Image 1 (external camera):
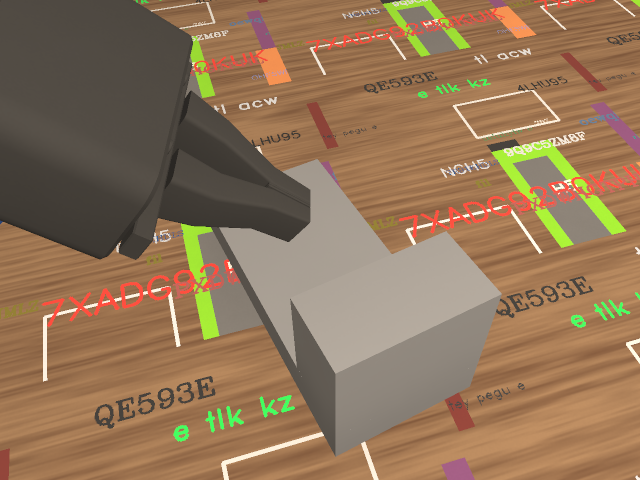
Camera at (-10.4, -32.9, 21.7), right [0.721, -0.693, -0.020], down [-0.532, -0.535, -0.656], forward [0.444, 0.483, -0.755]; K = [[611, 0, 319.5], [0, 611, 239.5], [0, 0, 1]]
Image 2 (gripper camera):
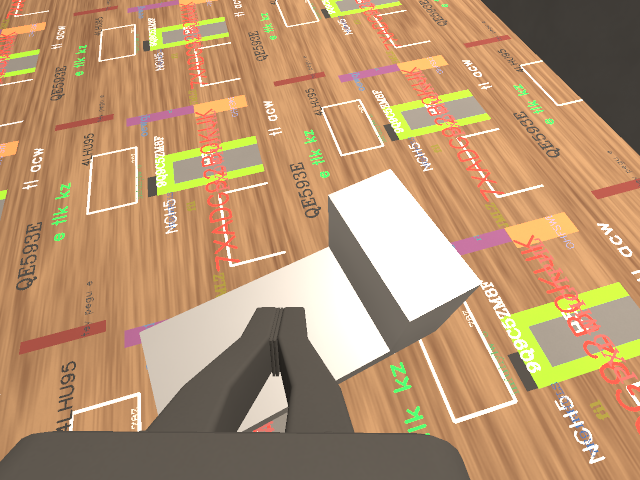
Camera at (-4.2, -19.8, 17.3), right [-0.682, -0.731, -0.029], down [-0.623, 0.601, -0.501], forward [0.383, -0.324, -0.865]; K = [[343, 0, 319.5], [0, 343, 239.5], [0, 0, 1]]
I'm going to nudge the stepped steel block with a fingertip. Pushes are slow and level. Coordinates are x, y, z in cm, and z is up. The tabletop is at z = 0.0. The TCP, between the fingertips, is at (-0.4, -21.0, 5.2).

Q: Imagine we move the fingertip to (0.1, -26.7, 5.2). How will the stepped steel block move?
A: It slides along with almost no turn.

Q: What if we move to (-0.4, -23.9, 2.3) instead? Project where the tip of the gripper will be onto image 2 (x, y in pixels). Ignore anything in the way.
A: (339, 297)

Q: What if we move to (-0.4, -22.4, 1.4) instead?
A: (315, 326)
